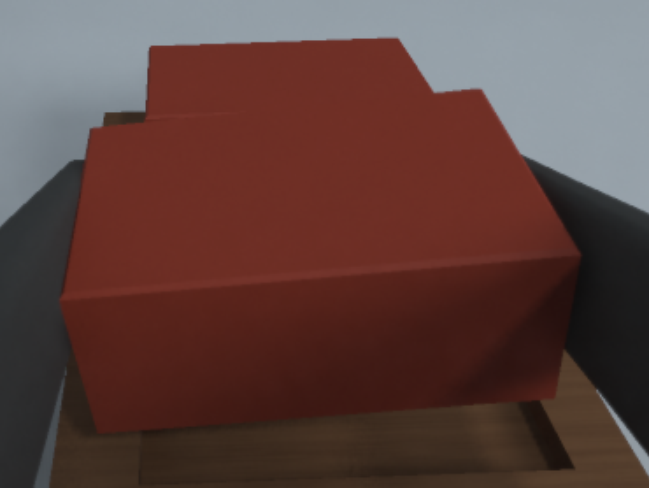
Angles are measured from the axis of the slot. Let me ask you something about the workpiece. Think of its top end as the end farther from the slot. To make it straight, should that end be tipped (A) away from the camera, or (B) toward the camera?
A

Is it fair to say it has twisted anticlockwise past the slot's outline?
No

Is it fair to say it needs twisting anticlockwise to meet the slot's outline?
Yes

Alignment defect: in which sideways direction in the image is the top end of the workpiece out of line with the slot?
Left

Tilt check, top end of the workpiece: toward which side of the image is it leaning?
Left

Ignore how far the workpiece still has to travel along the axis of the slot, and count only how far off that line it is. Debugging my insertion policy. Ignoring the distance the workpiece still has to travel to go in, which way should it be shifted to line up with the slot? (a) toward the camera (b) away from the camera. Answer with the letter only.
b

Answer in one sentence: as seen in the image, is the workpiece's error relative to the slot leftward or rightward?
Its error is leftward.

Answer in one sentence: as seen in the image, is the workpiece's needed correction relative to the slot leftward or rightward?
Its needed correction is rightward.

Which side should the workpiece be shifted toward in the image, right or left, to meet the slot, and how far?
Right, 4 mm
